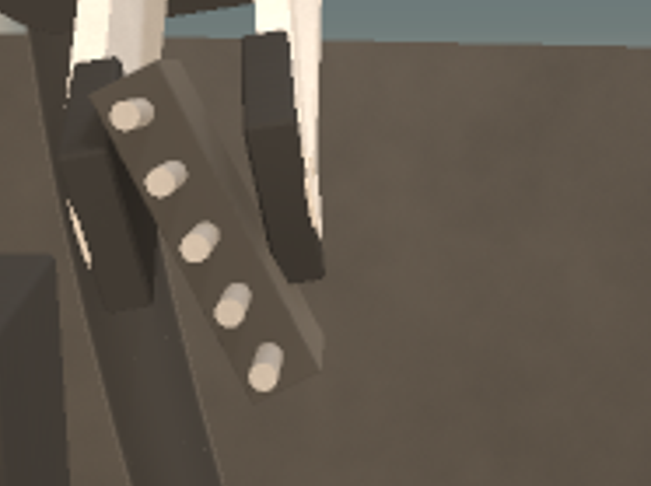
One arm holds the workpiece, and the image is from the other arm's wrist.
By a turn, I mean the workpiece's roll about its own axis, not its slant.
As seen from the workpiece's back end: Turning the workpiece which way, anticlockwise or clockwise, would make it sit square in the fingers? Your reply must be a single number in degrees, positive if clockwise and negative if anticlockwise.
-18
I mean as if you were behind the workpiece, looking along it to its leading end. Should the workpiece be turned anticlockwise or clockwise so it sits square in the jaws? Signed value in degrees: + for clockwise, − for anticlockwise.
-18
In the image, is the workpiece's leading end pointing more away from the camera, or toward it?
toward
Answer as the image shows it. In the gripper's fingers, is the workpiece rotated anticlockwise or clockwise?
anticlockwise
